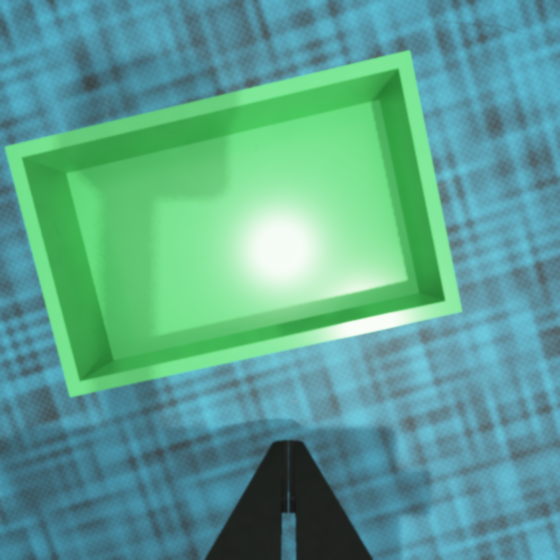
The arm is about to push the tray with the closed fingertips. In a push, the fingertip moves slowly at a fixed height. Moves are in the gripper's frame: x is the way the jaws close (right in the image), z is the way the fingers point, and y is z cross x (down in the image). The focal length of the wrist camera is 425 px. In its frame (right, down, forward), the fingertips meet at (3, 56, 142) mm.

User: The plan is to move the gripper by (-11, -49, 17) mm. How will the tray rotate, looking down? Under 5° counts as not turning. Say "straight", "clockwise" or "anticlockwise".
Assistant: straight
